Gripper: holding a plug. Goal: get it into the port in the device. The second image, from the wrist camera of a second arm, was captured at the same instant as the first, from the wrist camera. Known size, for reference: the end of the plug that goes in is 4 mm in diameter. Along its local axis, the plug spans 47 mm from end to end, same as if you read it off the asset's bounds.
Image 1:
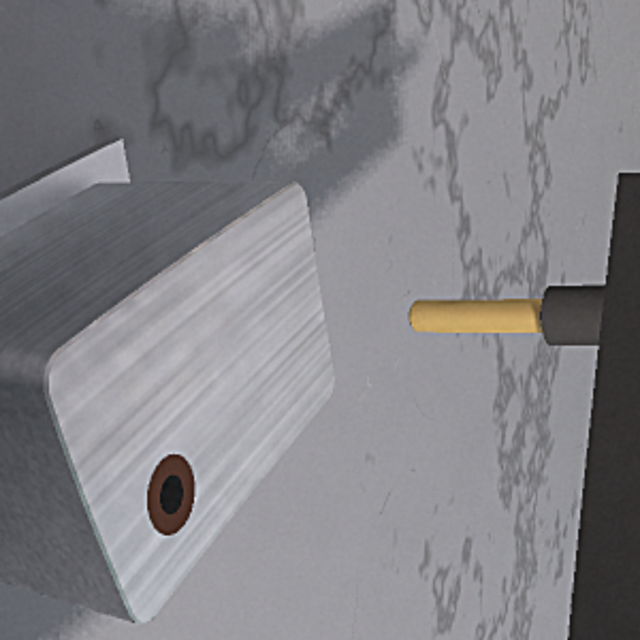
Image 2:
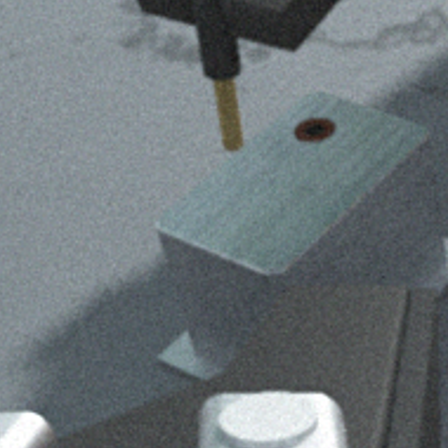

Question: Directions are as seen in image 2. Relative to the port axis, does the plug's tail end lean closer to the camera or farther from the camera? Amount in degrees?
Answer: 3° closer

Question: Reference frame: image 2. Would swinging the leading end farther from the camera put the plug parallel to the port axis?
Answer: no

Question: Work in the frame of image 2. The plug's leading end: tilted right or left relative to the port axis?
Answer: left

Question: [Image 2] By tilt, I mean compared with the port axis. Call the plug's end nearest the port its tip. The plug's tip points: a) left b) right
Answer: a

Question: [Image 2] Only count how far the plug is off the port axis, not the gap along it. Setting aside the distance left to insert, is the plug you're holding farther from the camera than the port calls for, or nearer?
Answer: Nearer

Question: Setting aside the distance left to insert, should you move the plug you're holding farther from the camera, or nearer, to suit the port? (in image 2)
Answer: Farther

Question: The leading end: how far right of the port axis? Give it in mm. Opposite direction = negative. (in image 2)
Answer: -16.6

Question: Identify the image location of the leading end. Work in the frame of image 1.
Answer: (413, 316)

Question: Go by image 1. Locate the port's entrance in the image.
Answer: (171, 494)

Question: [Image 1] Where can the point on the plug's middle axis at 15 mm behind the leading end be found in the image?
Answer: (526, 315)

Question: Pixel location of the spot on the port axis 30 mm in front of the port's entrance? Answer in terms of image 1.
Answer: (413, 535)

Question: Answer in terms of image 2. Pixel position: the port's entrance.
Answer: (314, 130)

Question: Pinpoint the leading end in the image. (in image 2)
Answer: (233, 147)

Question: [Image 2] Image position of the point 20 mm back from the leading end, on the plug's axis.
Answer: (221, 60)

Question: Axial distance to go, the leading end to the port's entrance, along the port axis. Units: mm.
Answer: 19.0 mm

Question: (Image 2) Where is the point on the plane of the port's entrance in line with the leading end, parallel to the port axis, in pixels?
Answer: (252, 223)

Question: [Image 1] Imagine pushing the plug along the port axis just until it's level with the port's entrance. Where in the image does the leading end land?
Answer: (283, 306)

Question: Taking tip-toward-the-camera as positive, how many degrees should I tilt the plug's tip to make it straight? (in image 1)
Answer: 4 degrees

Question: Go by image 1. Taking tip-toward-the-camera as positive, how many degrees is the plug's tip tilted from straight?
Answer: -4 degrees

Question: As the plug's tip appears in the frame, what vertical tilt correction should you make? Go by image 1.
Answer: Tip tilted up

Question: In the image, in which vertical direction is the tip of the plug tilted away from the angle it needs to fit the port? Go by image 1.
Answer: Down
